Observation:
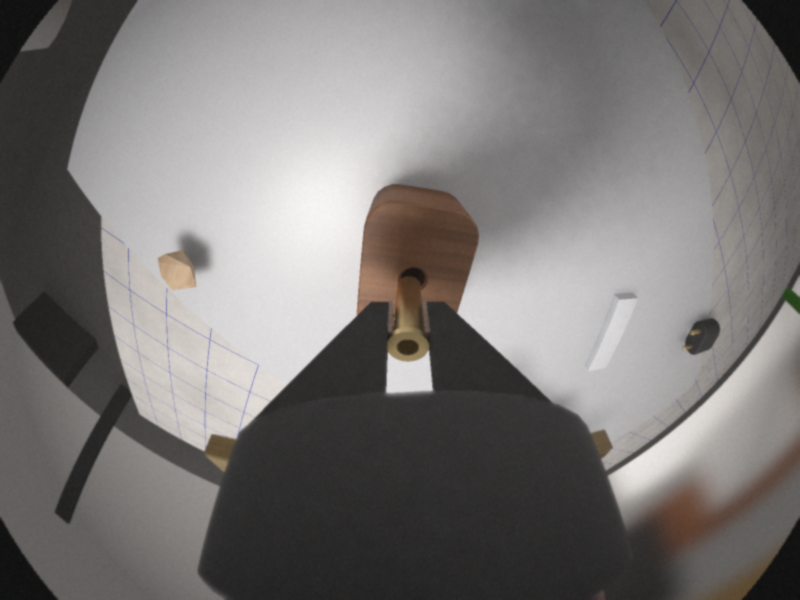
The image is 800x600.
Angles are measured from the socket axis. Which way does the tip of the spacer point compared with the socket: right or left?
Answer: Right
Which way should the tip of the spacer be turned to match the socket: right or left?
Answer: Left
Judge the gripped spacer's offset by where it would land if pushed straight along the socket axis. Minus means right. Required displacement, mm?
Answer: -1.8 mm
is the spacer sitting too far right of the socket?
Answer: no
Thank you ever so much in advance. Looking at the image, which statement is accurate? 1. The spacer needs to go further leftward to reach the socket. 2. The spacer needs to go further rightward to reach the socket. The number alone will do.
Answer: 2
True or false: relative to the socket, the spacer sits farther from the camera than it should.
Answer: True
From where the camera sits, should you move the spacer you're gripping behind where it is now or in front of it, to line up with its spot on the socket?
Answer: In front
